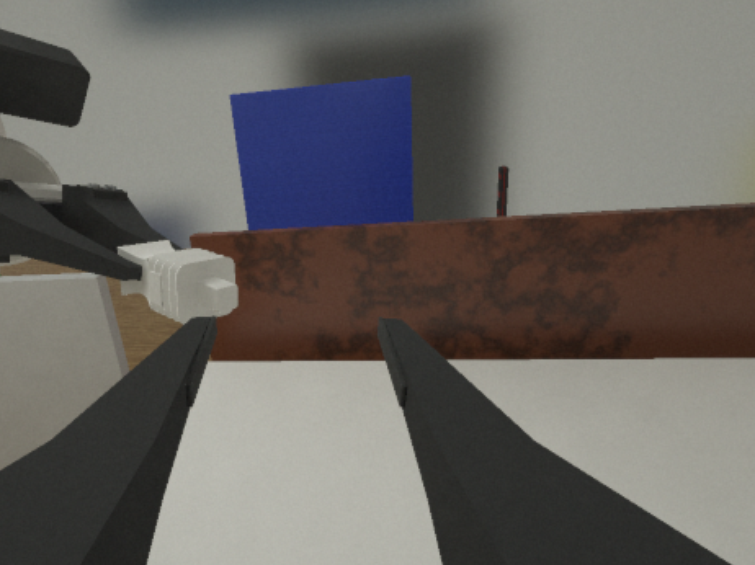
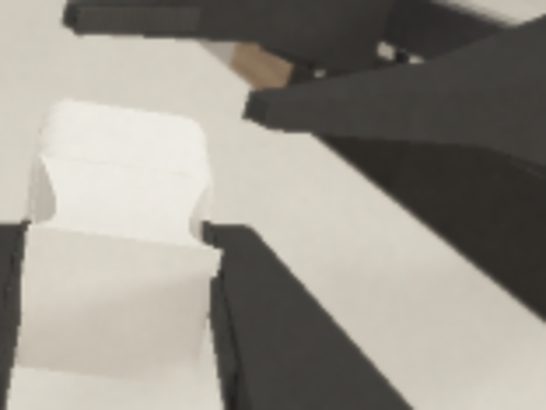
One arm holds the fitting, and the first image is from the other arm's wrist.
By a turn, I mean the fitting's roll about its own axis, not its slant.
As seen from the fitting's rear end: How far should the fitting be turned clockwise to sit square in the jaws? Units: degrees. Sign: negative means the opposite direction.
-8
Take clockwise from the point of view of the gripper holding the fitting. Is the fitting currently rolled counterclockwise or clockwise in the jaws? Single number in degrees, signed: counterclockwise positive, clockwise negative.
-8
